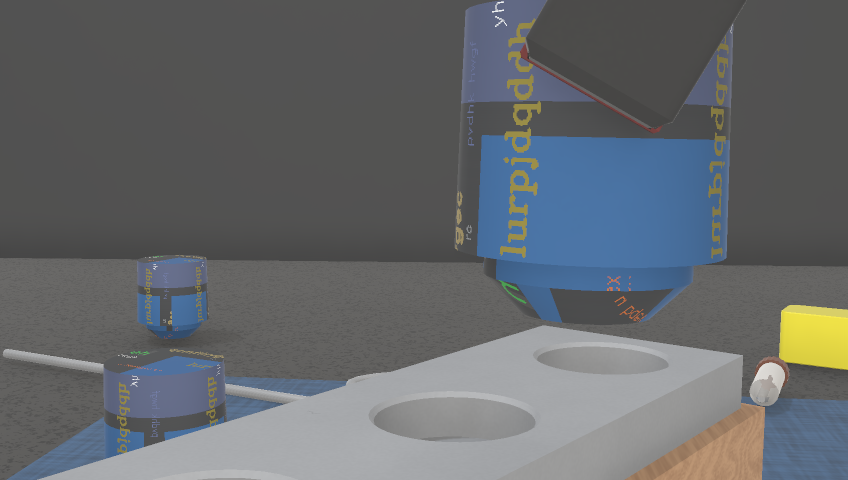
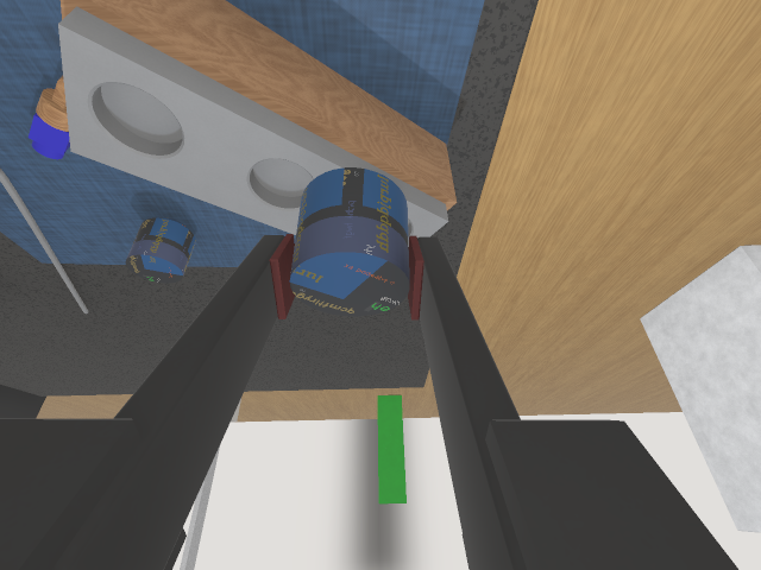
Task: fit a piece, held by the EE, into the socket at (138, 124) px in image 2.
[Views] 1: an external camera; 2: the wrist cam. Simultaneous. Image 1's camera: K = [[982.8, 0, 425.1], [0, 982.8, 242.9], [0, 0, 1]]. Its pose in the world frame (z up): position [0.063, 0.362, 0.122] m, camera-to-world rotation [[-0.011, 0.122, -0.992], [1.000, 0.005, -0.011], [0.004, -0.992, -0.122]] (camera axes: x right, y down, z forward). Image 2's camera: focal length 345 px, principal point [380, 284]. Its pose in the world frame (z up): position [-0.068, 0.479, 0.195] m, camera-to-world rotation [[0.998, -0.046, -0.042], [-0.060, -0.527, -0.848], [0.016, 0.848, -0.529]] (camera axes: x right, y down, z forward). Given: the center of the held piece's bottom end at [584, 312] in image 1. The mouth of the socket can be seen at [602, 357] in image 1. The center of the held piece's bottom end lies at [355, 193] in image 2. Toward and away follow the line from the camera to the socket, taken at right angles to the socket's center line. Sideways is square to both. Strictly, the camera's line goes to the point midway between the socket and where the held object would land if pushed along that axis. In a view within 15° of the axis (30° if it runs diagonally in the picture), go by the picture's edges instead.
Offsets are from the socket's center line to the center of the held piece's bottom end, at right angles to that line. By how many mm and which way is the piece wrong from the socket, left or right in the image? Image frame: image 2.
81.2 mm right
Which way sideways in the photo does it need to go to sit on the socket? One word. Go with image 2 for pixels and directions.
left
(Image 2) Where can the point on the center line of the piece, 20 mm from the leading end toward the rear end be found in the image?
[353, 232]
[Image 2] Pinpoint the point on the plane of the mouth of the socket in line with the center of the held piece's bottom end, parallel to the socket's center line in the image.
[356, 148]
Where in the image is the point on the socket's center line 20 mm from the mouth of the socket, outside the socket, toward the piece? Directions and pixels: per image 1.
[604, 274]
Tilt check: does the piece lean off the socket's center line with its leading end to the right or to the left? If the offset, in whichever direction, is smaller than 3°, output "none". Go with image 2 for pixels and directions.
none
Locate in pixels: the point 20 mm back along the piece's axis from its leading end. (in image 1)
[590, 178]
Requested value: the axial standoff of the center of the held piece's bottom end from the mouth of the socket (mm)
27.5
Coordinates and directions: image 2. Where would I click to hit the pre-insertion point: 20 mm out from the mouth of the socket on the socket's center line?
[119, 156]
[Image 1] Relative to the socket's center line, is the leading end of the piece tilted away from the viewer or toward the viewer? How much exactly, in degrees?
1° toward
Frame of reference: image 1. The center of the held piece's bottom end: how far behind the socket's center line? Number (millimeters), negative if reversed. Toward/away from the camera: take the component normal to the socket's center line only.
-87.4
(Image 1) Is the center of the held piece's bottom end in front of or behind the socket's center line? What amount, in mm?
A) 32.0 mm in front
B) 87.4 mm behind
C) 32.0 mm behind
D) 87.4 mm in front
D
